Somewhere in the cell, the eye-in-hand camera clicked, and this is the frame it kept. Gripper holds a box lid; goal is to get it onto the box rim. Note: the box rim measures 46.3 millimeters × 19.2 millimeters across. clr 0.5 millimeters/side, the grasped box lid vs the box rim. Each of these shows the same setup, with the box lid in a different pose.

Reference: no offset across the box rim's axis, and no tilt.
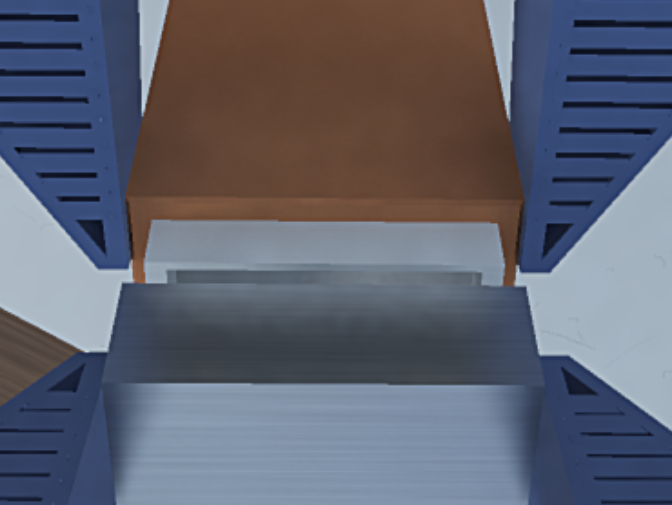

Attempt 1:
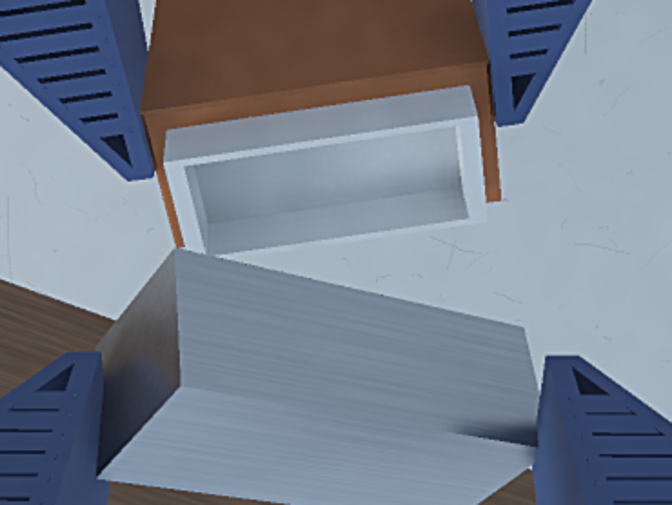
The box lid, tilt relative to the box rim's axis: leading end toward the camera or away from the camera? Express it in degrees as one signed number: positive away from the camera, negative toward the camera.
-19
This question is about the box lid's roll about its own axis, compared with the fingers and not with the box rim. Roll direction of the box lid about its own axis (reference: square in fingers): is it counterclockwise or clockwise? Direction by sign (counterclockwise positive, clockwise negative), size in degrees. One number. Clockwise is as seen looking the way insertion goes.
-30

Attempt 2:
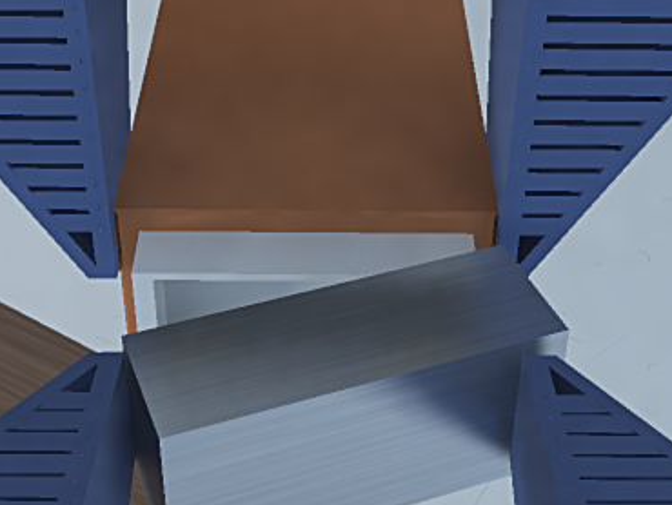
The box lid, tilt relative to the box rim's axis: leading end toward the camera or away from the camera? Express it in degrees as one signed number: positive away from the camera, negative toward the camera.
+1
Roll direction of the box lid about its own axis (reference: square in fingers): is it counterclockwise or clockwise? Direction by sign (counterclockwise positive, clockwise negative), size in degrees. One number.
0

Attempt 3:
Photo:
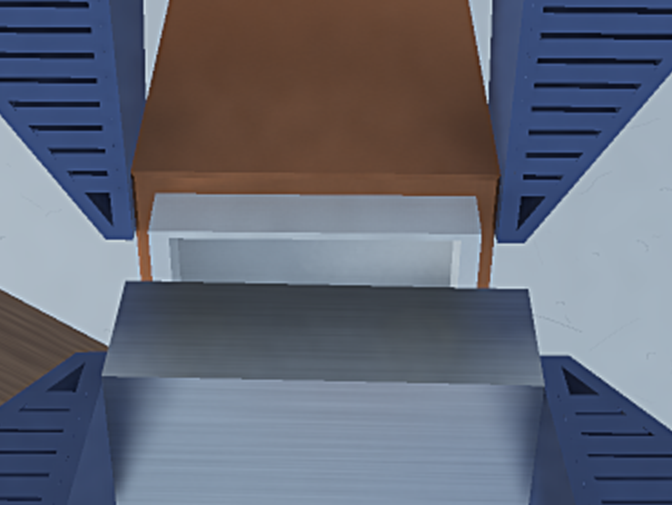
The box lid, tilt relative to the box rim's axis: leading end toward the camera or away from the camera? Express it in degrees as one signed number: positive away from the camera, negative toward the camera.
+2
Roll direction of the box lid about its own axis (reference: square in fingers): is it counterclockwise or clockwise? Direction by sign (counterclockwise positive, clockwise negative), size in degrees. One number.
0

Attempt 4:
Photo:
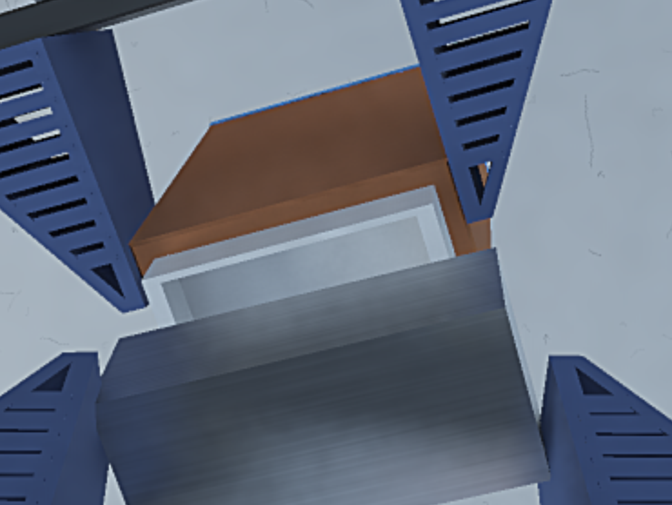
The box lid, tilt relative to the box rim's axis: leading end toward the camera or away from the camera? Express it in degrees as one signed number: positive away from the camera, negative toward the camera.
-1
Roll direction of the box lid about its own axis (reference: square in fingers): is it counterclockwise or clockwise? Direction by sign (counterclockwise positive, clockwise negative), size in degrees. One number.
+17
